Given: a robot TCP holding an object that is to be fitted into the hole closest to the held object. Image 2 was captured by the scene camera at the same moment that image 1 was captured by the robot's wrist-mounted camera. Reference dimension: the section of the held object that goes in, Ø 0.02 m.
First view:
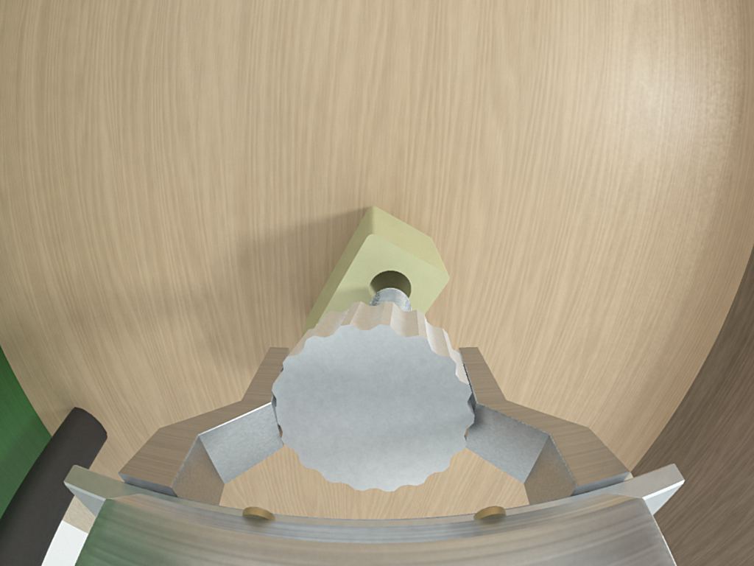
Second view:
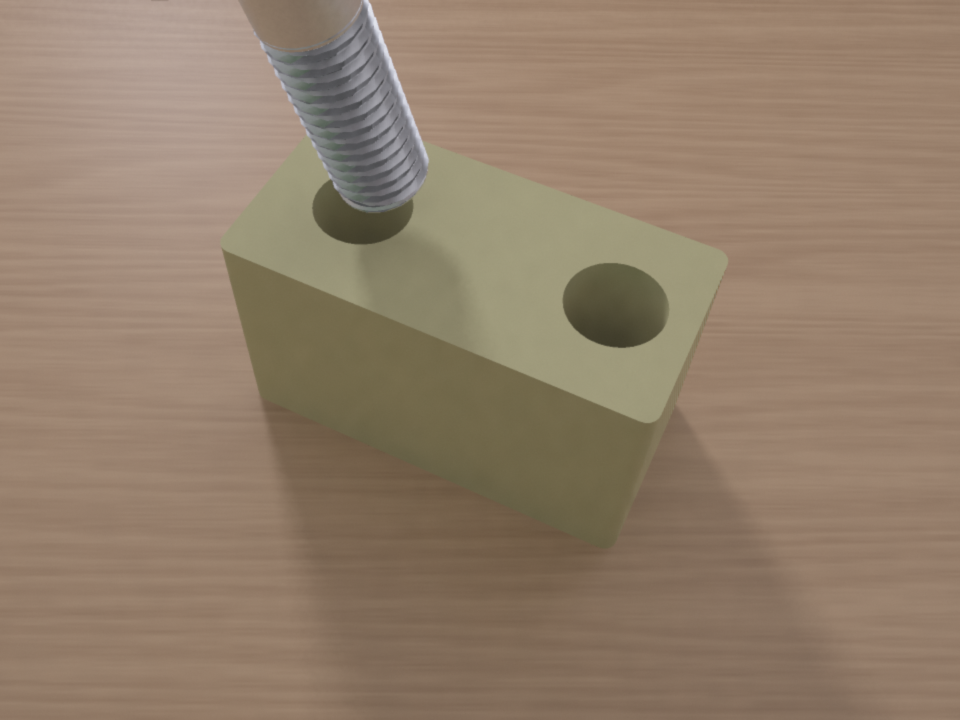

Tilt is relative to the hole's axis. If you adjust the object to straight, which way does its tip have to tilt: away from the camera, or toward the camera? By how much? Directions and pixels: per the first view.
Toward the camera, 14 degrees

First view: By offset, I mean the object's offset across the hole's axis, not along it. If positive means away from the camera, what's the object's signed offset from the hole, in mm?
+5 mm

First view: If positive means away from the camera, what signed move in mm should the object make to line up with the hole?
-5 mm

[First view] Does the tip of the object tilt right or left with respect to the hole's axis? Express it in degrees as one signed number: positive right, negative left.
4

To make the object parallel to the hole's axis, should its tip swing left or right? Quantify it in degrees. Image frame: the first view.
Left, 4°

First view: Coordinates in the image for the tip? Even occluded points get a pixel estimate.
[390, 306]

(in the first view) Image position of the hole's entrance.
[390, 289]

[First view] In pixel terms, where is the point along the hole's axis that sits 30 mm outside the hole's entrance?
[393, 322]

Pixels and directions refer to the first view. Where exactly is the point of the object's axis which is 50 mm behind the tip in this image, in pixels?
[383, 346]

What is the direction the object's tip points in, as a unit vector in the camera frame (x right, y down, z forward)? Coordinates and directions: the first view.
[0.09, -0.21, 0.97]

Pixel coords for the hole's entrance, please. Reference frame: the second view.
[362, 206]

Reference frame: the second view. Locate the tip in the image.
[383, 175]

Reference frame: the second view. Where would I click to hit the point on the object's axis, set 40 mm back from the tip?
[318, 30]

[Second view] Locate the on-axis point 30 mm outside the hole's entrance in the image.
[354, 95]

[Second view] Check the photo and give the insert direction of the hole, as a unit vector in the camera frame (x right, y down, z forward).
[-0.03, 0.56, 0.83]

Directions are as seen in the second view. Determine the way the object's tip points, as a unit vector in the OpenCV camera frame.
[0.20, 0.45, 0.87]

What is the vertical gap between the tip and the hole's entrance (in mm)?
9 mm

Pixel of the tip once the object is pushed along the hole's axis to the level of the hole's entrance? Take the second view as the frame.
[384, 205]

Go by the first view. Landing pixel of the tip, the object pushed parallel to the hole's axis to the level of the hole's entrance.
[389, 297]
